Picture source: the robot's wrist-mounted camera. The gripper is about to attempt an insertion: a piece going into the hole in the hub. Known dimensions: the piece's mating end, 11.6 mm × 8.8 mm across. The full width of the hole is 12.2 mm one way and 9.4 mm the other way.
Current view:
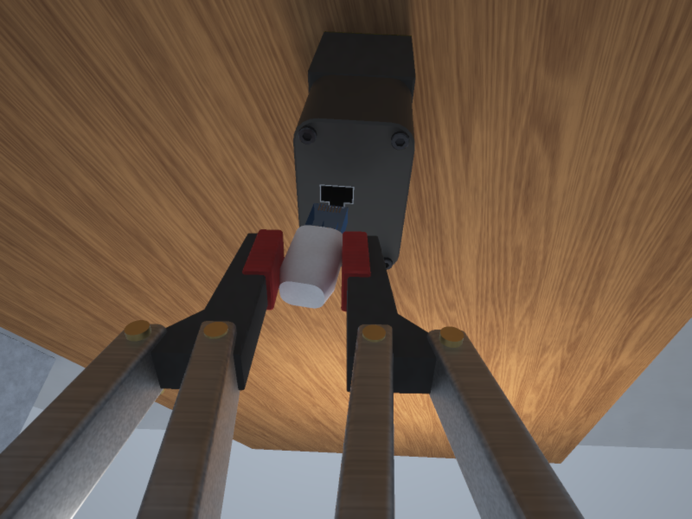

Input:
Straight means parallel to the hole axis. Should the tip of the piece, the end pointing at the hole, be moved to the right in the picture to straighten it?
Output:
No
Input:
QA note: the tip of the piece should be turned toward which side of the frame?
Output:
Left
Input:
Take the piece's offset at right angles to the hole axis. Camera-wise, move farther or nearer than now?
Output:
Farther
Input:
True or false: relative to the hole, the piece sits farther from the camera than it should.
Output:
False
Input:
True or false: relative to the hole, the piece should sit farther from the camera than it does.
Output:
True
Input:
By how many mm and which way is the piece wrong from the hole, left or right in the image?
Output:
0.9 mm left
